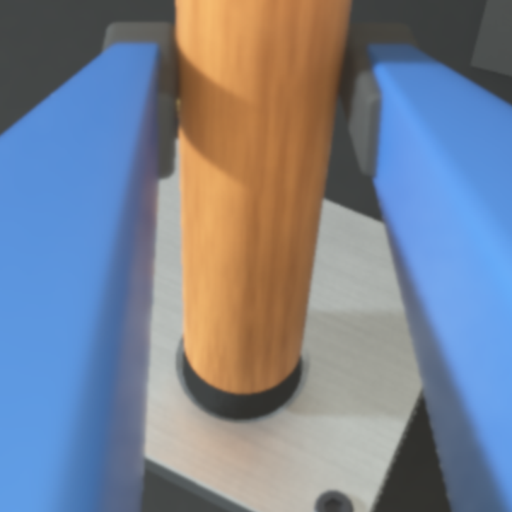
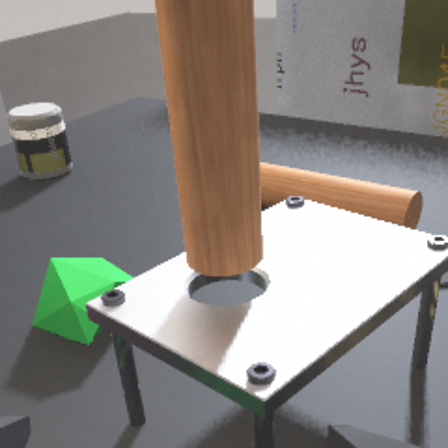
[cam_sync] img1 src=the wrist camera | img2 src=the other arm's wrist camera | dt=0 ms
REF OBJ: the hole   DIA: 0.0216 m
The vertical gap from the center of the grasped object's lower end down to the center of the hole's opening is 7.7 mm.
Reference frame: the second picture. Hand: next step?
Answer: It's lined up and straight, so guide it straight in.
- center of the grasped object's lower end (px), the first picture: (243, 338)
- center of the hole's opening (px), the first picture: (242, 359)
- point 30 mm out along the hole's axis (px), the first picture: (247, 266)
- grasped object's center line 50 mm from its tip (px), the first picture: (254, 157)
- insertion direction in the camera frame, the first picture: [-0.04, 0.67, 0.74]
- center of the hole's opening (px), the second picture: (226, 282)
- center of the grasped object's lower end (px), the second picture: (224, 257)
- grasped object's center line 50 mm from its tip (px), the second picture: (208, 50)
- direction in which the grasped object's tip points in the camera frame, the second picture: [0.07, 0.80, 0.60]
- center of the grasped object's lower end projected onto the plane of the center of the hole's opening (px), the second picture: (226, 282)
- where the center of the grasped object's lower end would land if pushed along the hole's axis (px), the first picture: (242, 360)
